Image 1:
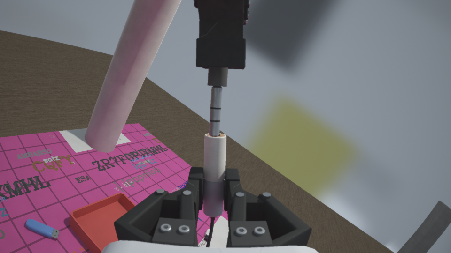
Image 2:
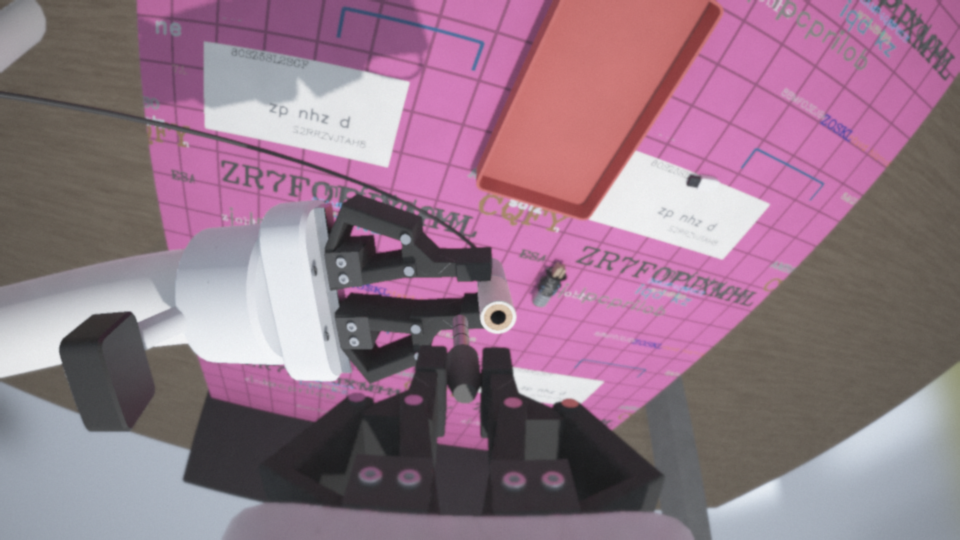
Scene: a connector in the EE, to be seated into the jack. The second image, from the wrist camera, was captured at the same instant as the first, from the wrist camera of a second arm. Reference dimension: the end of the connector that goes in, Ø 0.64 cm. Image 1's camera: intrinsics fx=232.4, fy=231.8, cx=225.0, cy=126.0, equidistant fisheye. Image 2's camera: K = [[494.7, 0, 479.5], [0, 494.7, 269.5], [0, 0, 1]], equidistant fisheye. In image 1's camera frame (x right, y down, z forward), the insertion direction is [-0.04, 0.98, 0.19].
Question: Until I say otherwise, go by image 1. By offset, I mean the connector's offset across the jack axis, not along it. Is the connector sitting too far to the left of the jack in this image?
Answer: Yes
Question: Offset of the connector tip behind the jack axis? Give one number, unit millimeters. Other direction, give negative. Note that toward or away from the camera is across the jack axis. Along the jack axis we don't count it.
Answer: -15.9
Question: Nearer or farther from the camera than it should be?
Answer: nearer
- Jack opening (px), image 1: [215, 135]
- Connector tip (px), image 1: [213, 136]
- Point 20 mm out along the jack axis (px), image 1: [216, 105]
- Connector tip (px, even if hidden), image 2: [459, 321]
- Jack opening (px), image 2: [498, 317]
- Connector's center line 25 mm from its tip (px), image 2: [462, 351]
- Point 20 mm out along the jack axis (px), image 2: [502, 339]
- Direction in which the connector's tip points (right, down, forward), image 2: [-0.07, -0.35, 0.94]
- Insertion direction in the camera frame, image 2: [-0.04, -0.32, 0.95]
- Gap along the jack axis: 3.0 mm
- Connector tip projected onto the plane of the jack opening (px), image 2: [459, 318]
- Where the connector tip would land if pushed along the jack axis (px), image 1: [213, 140]
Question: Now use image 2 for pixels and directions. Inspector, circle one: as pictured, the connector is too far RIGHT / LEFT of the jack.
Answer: Left
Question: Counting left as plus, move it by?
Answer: -15.8 mm
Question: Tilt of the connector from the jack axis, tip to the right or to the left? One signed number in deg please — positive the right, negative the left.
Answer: -1
